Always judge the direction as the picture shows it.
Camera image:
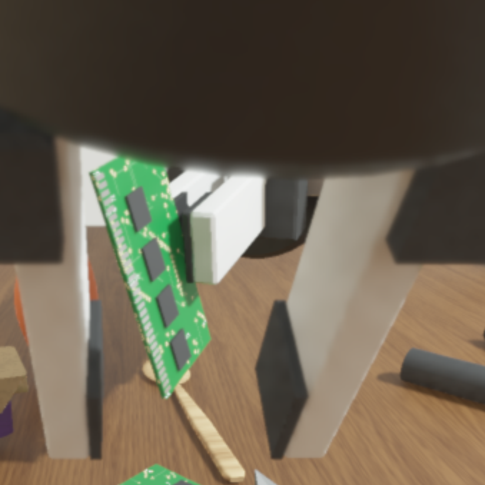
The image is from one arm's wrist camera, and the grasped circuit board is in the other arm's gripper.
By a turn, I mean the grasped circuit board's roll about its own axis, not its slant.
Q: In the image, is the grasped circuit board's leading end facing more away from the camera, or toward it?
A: toward
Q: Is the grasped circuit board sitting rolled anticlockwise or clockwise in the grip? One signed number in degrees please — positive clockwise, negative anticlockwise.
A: -13
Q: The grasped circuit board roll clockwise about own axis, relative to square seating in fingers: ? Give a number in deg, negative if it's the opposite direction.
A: -13
